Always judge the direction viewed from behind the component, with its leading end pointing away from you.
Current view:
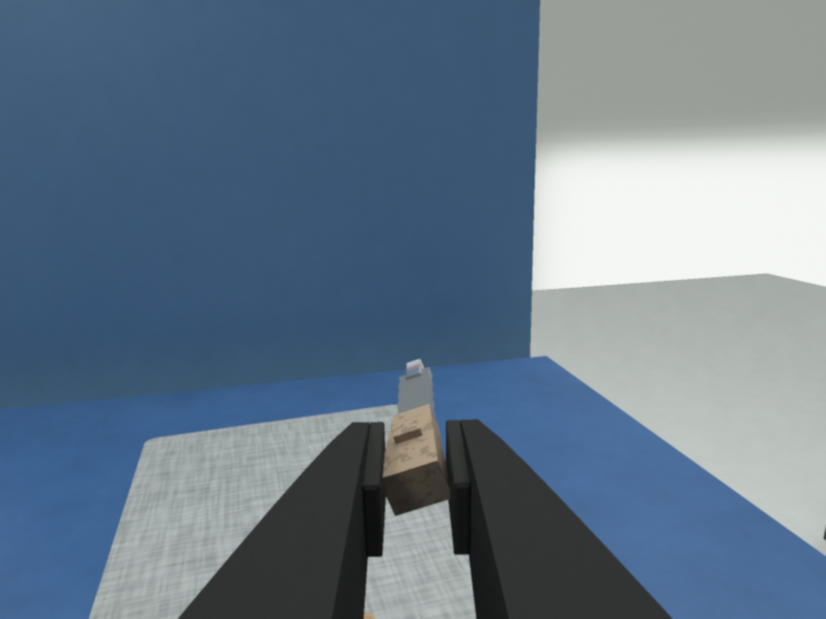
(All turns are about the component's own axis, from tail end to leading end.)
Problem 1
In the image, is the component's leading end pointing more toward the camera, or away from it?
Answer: away
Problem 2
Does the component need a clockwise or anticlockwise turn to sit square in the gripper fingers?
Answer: clockwise
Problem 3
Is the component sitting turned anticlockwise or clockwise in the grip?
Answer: anticlockwise
